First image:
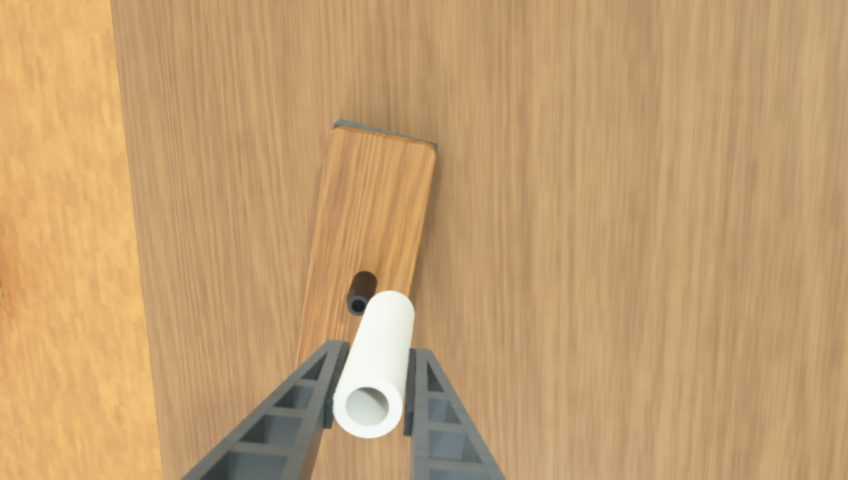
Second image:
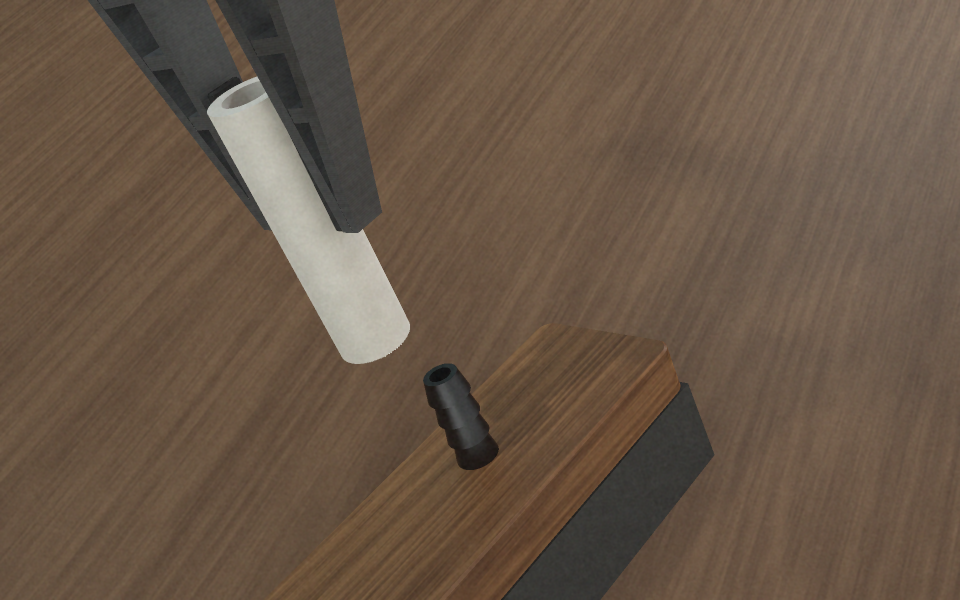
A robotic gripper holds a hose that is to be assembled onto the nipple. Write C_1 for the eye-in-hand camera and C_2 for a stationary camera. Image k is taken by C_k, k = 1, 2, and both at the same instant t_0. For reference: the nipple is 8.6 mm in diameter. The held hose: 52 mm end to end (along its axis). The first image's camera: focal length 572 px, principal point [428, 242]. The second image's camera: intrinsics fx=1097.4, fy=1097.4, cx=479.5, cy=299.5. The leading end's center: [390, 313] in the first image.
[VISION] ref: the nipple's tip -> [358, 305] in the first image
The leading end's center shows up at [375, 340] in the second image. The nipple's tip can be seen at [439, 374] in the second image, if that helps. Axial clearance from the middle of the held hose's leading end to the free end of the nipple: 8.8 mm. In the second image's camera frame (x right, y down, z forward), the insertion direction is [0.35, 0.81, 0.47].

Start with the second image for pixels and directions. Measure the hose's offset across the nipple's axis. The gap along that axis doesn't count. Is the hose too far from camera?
Yes

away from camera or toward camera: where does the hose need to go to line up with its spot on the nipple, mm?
toward camera, 6.8 mm

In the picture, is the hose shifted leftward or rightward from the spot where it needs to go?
It's shifted leftward.

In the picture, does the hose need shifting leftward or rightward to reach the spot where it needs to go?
It needs shifting rightward.

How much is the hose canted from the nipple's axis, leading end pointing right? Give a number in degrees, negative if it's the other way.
1

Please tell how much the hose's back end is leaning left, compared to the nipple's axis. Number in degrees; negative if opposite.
1

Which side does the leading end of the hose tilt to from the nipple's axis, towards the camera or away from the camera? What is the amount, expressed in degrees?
3° away
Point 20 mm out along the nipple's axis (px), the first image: [350, 334]
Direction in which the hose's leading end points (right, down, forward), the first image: [0.02, -0.24, 0.97]
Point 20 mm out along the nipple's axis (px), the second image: [398, 286]
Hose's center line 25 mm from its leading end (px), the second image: [318, 231]
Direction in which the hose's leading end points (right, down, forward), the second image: [0.35, 0.78, 0.52]
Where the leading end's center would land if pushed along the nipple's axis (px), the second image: [394, 376]
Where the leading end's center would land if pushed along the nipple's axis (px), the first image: [391, 301]
